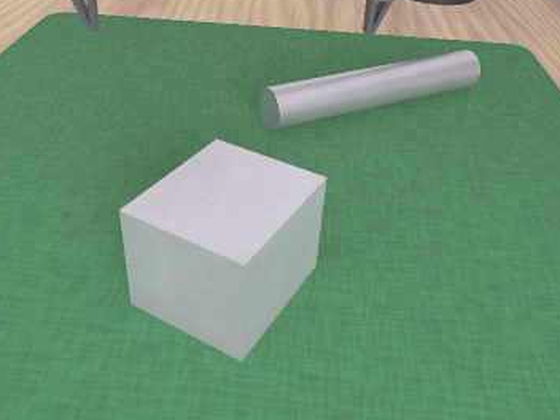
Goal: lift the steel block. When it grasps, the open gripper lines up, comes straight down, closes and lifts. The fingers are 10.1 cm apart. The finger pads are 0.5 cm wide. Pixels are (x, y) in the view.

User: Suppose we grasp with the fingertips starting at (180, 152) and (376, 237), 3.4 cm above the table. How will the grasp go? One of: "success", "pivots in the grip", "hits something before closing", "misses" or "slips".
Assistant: pivots in the grip
